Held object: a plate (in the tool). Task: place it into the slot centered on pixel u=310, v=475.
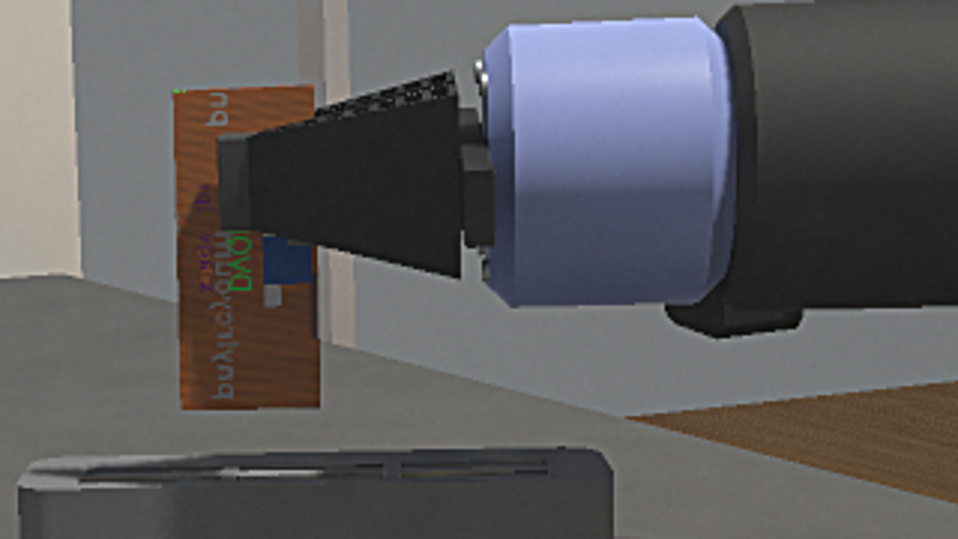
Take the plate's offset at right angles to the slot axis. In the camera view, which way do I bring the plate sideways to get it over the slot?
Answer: To the right
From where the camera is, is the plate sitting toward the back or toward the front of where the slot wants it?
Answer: front
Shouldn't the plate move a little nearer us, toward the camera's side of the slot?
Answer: No
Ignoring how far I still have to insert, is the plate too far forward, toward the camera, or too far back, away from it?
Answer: It's too far forward.
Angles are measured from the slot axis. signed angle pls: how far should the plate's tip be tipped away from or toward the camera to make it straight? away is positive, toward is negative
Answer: +5.5°
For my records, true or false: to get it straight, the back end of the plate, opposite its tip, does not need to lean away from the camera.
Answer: True
